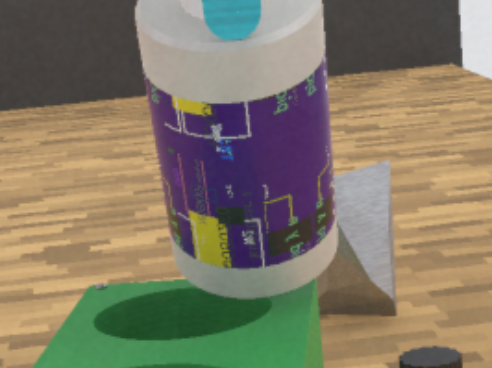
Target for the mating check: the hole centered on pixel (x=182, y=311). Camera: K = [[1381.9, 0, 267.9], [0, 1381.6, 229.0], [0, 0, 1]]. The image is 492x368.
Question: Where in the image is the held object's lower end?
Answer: [255, 248]

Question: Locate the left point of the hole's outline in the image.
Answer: [93, 321]

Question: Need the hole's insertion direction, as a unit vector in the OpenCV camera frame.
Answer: [0.09, 0.97, 0.23]

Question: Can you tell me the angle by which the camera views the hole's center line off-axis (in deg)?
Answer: 74

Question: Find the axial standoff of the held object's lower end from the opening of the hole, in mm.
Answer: 14

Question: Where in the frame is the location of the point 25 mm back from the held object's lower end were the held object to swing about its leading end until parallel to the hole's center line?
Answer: [249, 181]

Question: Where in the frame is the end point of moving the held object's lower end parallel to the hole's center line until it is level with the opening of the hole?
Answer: [259, 284]

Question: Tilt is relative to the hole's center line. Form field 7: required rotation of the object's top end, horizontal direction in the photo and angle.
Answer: Right, 2°

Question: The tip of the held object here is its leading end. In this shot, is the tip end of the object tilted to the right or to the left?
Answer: It's tilted to the right.

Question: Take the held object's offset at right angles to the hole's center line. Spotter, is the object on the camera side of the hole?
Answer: No

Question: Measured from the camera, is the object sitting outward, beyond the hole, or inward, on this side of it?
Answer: Outward

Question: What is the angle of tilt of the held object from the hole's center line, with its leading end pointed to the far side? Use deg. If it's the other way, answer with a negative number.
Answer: 25

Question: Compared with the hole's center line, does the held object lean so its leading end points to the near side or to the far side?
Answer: far side
